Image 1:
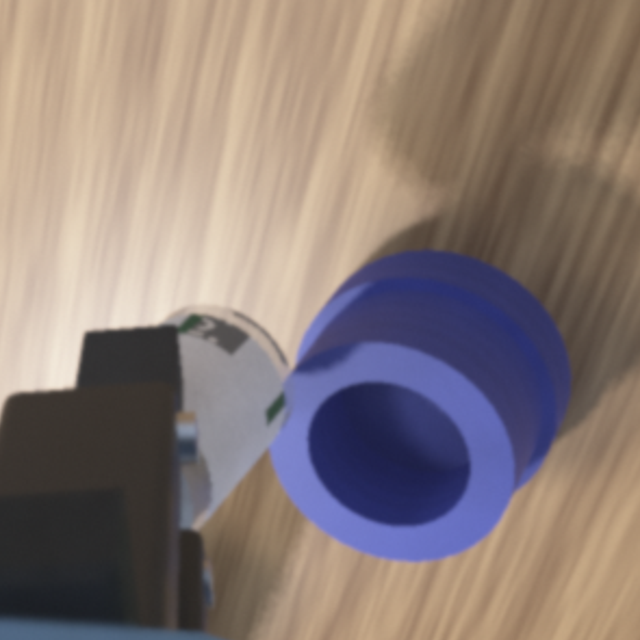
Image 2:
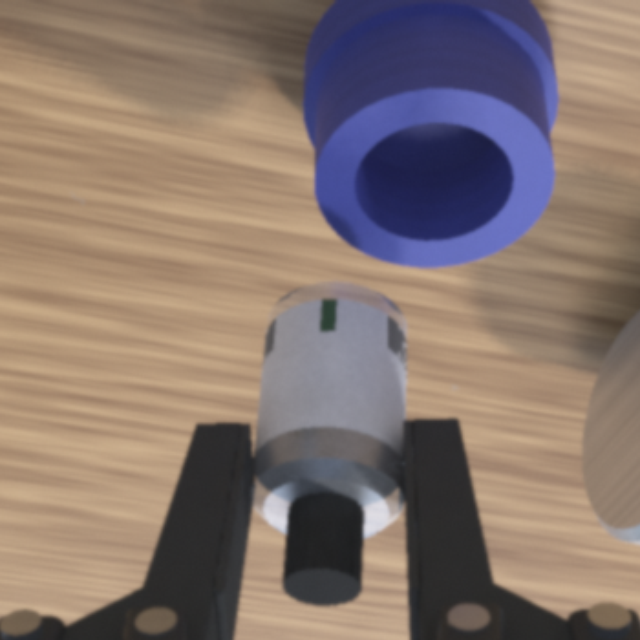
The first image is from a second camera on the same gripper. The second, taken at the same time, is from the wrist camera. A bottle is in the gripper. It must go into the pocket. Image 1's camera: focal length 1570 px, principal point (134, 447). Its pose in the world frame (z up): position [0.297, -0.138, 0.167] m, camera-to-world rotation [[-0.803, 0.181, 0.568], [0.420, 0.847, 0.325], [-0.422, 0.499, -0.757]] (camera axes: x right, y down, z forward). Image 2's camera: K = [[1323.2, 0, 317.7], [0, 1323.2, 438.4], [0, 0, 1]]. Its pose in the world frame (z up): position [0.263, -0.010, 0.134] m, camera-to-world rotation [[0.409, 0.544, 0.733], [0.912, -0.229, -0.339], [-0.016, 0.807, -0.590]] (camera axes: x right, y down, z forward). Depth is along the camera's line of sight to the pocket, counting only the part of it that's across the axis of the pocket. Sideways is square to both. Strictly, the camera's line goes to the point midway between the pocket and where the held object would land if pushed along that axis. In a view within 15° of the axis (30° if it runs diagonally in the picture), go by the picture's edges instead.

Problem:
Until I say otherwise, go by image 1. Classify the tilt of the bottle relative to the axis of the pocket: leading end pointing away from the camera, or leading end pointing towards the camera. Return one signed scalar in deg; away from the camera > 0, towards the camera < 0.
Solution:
+1
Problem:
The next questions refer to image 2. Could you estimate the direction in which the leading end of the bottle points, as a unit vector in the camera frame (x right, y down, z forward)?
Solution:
[0.05, -0.82, 0.56]
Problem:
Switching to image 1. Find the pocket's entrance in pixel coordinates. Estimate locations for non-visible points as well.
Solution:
(387, 455)
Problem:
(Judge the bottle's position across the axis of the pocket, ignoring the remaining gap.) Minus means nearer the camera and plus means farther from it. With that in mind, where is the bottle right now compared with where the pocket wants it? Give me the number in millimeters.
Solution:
-2.1 mm
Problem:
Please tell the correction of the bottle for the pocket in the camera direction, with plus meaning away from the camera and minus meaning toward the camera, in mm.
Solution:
+2.1 mm
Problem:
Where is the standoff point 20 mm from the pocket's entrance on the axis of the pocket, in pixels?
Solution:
(340, 534)
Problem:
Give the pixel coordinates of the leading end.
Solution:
(224, 372)
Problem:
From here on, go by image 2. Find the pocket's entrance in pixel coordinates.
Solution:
(433, 184)
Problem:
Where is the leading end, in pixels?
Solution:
(337, 318)
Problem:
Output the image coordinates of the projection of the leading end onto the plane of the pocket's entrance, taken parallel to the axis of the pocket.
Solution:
(337, 279)
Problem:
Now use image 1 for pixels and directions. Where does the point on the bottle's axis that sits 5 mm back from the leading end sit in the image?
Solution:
(209, 388)
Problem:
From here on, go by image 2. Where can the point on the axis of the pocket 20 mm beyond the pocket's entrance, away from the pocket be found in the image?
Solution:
(438, 285)
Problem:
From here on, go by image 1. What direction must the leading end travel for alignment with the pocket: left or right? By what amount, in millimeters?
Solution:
right, 24.6 mm
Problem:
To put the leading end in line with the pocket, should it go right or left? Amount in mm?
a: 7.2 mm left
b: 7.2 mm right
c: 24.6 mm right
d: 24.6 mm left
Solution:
c
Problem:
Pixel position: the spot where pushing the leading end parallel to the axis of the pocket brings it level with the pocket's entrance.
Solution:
(247, 344)
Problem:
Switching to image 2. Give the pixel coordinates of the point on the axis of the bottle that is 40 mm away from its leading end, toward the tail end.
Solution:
(324, 541)
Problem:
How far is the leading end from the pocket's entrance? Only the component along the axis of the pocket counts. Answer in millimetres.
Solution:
8.4 mm
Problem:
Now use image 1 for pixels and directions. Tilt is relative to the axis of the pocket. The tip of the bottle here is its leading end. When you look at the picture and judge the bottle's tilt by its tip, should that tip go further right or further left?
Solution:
The tip should go further left.
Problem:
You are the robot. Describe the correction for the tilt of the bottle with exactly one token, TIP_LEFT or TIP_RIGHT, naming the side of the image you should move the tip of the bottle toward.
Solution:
TIP_LEFT
